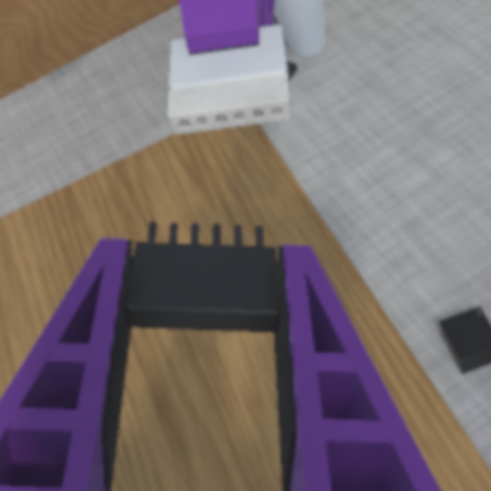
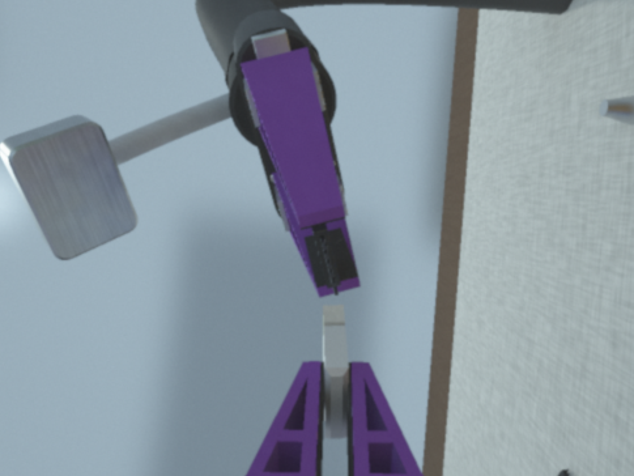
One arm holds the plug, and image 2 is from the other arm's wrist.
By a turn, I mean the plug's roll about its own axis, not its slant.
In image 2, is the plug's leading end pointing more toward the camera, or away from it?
Toward
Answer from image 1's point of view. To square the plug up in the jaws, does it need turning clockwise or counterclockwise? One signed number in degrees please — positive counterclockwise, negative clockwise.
0
